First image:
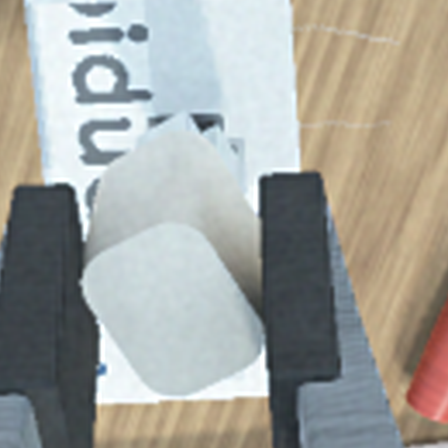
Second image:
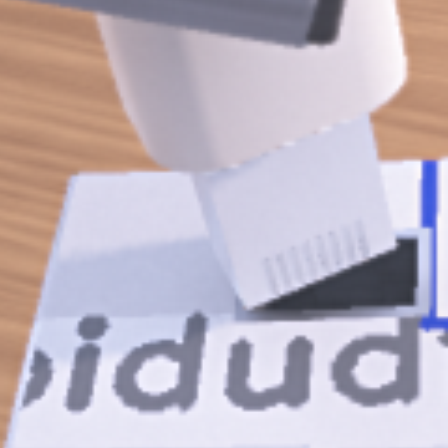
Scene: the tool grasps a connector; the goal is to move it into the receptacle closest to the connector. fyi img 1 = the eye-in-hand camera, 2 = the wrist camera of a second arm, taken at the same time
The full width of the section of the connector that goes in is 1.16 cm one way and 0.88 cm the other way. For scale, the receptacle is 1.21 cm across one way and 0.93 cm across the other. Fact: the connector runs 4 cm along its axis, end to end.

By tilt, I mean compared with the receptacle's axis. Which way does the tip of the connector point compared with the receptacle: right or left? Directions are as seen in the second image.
Right
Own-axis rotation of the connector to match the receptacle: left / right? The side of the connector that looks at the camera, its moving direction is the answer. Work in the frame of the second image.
Left
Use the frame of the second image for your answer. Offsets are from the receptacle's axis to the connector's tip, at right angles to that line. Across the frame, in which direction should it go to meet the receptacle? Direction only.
right
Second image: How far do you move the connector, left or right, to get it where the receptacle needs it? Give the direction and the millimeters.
2 mm right
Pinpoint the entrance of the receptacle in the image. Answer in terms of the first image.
[188, 169]
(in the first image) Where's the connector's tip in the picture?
[187, 163]
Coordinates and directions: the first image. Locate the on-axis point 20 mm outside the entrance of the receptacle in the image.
[183, 245]
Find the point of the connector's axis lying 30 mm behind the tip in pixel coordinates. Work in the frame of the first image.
[177, 270]
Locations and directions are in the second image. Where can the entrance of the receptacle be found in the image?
[334, 274]
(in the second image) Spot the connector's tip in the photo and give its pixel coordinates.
[305, 252]
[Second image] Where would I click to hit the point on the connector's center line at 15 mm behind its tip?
[263, 88]
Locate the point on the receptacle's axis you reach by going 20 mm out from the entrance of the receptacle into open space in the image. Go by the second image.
[296, 54]
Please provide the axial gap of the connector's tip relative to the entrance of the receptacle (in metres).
0.002 m
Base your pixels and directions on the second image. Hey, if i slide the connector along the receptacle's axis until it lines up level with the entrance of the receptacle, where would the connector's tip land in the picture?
[309, 275]
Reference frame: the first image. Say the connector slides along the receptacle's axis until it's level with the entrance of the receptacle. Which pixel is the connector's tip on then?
[188, 155]
